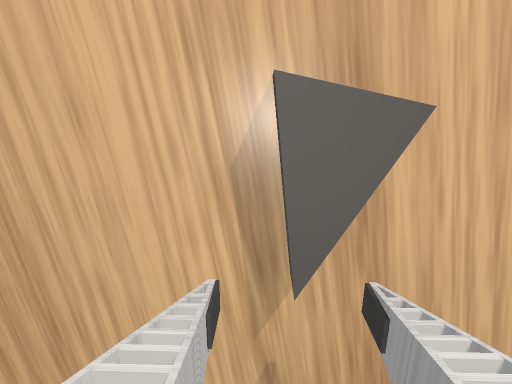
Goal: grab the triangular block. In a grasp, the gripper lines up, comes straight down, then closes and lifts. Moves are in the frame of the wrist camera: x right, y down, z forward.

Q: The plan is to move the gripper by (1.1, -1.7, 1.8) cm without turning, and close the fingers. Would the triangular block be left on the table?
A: No.

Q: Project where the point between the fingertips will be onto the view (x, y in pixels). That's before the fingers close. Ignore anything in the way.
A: (312, 239)

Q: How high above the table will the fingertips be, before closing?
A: 1.9 cm

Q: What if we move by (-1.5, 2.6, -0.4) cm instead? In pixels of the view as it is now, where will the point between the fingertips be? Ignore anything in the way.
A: (248, 377)

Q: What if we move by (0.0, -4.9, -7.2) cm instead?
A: (366, 79)

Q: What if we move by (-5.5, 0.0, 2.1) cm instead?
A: (153, 278)

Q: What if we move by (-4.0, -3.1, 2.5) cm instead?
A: (192, 205)

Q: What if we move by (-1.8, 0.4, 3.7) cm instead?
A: (243, 276)

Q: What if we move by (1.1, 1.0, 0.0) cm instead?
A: (321, 323)
